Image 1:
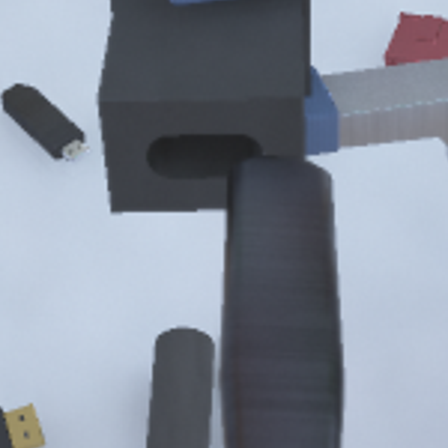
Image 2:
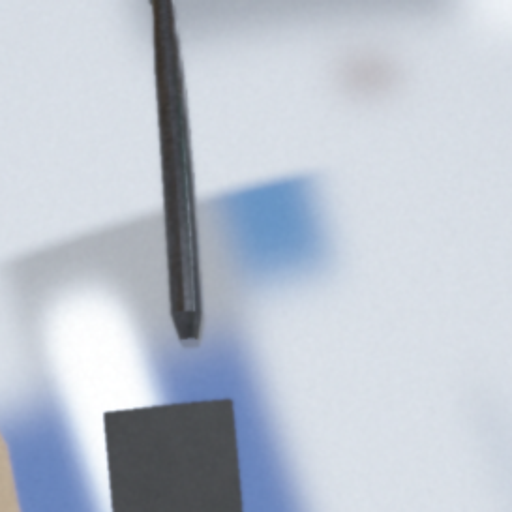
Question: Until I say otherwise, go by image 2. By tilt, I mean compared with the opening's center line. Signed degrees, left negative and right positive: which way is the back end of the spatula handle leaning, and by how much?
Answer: +3°
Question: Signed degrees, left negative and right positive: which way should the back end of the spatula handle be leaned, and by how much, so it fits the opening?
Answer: -3°
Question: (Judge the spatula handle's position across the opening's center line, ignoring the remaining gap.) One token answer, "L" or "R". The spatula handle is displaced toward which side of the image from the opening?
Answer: R
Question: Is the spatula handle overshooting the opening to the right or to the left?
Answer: right
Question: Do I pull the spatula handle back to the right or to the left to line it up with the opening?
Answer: left
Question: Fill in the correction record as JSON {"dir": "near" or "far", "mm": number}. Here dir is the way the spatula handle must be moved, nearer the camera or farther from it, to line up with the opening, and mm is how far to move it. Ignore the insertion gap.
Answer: {"dir": "far", "mm": 11.7}
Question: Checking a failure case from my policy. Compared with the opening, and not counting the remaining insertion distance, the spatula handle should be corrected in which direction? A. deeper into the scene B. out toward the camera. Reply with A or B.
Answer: A
